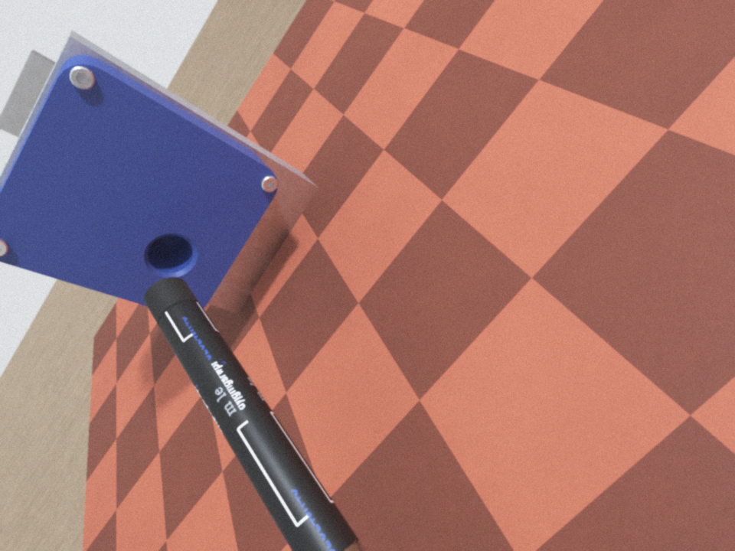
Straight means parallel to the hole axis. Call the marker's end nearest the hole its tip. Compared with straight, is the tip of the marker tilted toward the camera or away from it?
The tip is tilted 18° toward the camera.

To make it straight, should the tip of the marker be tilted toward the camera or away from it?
The tip should be tilted 18° away from the camera.

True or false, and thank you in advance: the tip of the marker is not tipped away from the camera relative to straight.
True

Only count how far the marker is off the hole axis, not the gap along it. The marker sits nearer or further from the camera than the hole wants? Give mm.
Nearer, 4.3 mm.

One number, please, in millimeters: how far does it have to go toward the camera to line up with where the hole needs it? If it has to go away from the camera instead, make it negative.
-4.3 mm

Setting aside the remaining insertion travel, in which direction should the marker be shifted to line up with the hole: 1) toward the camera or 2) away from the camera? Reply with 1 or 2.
2

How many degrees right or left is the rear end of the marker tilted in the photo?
12° right.

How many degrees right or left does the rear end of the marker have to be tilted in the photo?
12° left.

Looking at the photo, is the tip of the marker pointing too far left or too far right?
It's pointing too far left.

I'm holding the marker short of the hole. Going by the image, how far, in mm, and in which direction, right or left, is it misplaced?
5.6 mm, left
